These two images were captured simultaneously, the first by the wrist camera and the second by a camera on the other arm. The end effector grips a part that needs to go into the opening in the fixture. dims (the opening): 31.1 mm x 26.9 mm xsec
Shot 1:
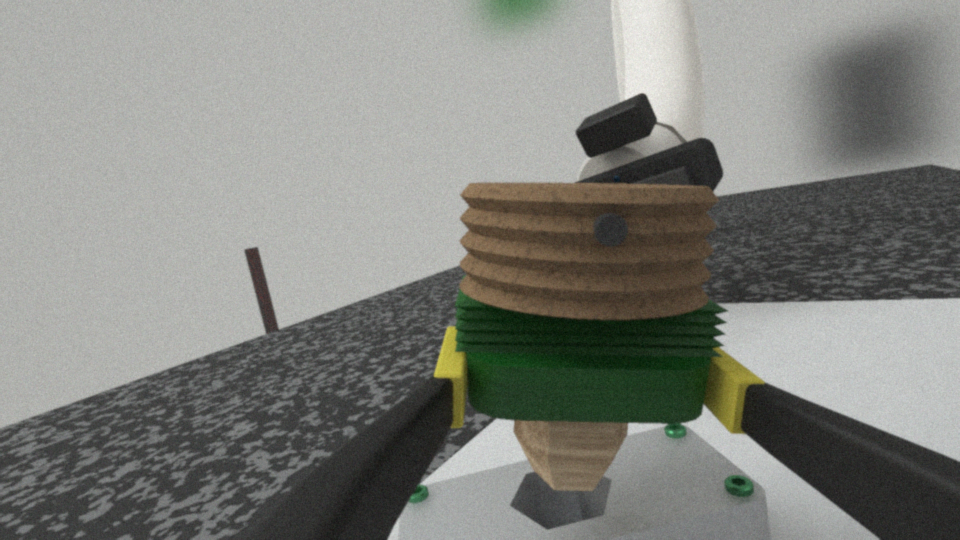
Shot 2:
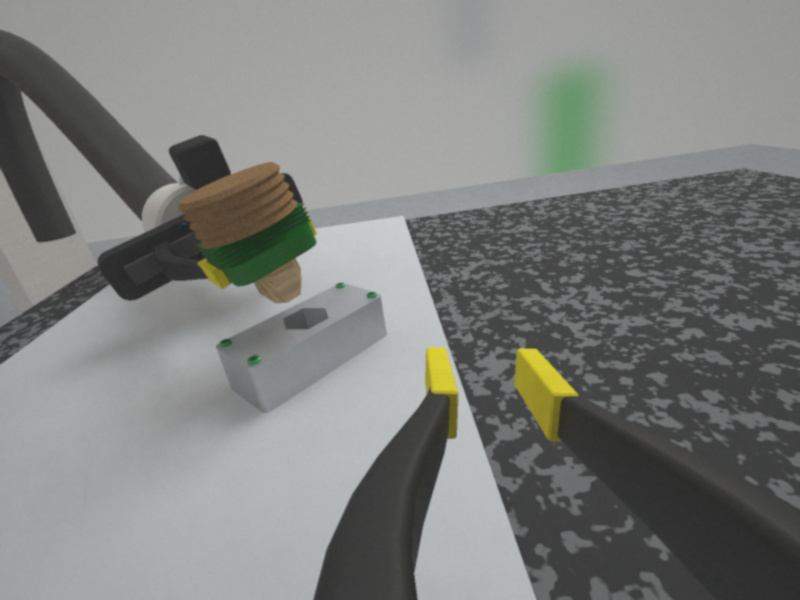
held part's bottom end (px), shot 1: [568, 470]
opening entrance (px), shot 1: [561, 492]
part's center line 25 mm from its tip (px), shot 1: [573, 382]
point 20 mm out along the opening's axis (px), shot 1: [549, 429]
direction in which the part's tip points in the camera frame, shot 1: [-0.01, 0.98, 0.20]
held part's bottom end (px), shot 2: [288, 295]
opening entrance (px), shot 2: [305, 318]
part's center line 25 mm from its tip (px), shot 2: [270, 260]
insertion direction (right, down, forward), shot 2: [0.13, 0.89, 0.43]
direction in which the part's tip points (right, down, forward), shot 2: [0.31, 0.82, 0.48]
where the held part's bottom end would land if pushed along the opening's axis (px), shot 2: [293, 314]
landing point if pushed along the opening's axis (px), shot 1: [576, 516]
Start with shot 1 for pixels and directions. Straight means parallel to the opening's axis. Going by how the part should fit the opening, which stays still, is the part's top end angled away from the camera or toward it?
The top end is angled 2.7 degrees toward the camera.
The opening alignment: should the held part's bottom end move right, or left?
left
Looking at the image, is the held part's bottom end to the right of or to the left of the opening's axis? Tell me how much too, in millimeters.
right, 3 mm
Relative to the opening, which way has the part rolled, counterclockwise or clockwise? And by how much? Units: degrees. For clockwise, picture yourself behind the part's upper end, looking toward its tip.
clockwise, 8.2 degrees
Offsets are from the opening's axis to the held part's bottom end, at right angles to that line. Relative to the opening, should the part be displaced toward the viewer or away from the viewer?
Away from the viewer
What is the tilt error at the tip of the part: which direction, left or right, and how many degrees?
Left, 11.6°
